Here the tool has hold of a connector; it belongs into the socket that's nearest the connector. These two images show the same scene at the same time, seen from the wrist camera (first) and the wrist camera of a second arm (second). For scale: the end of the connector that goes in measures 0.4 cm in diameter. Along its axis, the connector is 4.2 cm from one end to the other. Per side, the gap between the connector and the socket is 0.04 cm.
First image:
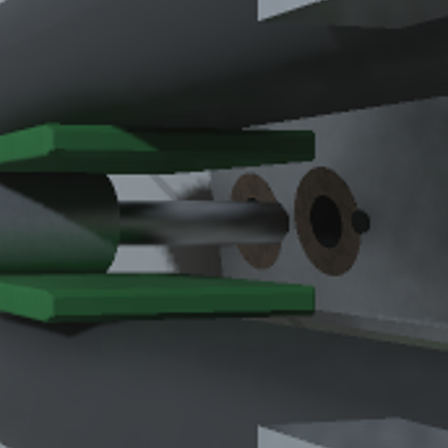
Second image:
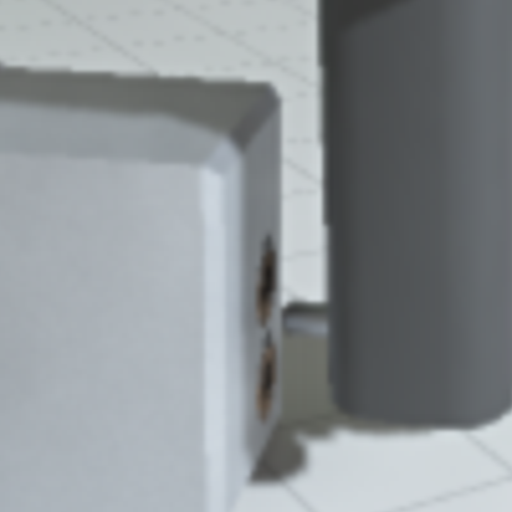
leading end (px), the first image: [280, 223]
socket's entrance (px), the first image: [326, 221]
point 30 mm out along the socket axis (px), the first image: [4, 272]
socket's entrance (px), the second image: [266, 284]
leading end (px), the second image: [284, 316]
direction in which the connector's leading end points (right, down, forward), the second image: [-0.98, -0.05, 0.21]
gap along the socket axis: 2.2 mm
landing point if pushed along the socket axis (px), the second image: [266, 315]
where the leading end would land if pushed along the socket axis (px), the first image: [302, 219]
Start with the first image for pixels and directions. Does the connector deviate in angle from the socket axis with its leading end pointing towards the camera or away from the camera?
away
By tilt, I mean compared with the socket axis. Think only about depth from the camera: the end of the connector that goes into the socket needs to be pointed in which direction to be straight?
Toward the camera
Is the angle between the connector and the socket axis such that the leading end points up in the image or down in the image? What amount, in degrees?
7.9° down
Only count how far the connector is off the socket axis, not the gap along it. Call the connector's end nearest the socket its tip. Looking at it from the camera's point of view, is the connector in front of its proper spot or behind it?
behind
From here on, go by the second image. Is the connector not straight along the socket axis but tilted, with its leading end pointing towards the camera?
no
